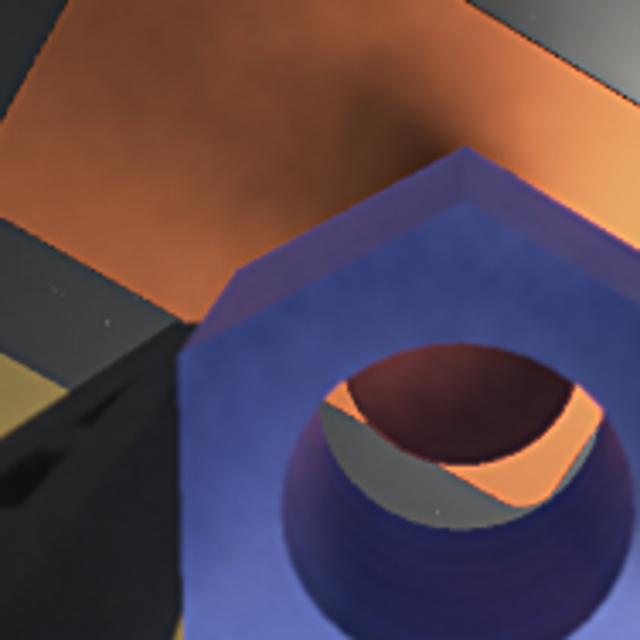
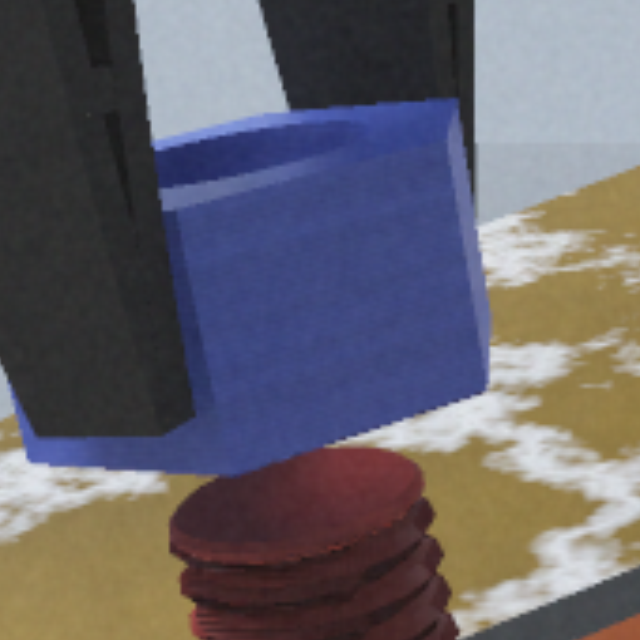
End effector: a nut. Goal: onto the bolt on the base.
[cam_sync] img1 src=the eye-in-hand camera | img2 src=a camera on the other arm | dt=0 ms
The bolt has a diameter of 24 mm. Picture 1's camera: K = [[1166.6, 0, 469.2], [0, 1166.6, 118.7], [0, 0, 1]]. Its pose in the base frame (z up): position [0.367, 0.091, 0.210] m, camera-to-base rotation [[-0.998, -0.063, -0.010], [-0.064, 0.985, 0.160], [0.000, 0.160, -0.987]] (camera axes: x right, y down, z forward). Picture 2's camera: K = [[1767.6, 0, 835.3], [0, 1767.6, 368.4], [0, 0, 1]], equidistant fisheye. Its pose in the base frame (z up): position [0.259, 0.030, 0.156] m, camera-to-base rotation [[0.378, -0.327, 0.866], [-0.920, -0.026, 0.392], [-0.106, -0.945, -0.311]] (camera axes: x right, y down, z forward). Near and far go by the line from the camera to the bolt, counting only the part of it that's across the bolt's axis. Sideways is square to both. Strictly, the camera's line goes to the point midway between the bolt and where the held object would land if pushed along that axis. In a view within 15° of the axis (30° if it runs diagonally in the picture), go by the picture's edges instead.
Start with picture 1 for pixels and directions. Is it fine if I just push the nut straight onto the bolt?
Yes. It's lined up and straight, so guide it straight on.

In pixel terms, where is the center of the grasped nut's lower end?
(460, 396)

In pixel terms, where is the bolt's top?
(461, 356)

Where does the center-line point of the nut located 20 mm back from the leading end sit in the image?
(458, 509)

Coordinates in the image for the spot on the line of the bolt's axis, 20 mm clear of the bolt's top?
(459, 448)

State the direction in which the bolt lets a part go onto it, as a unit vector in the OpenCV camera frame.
[0.00, -0.16, 0.99]

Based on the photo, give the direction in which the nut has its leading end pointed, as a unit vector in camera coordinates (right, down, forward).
[0.00, -0.16, 0.99]

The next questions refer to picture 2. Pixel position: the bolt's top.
(293, 492)

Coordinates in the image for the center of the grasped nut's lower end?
(270, 388)

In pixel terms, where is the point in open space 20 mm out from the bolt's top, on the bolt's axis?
(247, 270)

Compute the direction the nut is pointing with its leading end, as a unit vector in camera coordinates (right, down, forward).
[0.11, 0.94, 0.31]

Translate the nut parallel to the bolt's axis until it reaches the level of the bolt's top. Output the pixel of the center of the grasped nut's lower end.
(293, 492)

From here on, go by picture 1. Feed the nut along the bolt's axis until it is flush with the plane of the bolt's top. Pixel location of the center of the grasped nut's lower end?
(461, 356)
